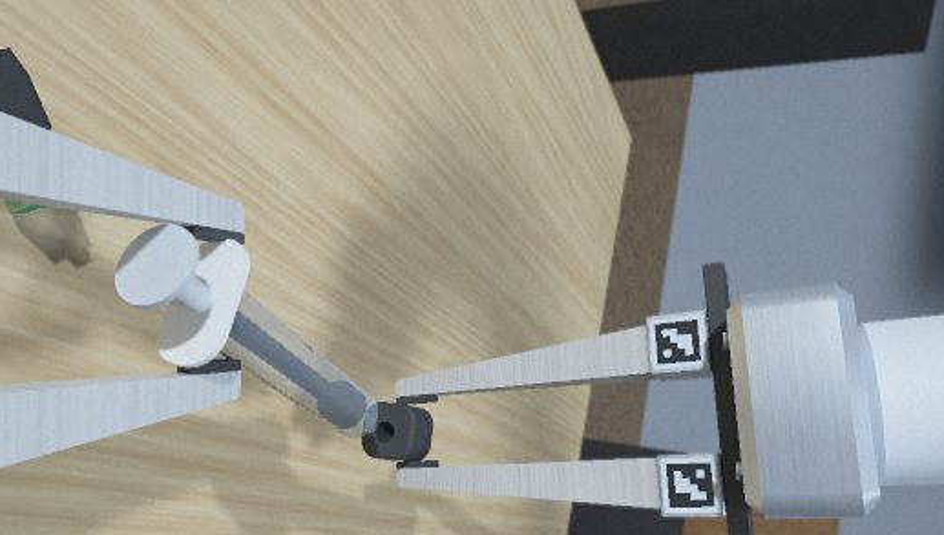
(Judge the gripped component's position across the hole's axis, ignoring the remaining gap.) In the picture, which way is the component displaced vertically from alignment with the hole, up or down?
Up

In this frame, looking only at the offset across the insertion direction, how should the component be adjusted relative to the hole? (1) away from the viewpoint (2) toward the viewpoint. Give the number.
1

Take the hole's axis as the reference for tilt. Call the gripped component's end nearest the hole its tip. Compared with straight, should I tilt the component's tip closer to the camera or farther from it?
Closer to the camera.

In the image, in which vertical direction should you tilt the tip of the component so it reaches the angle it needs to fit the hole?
Up
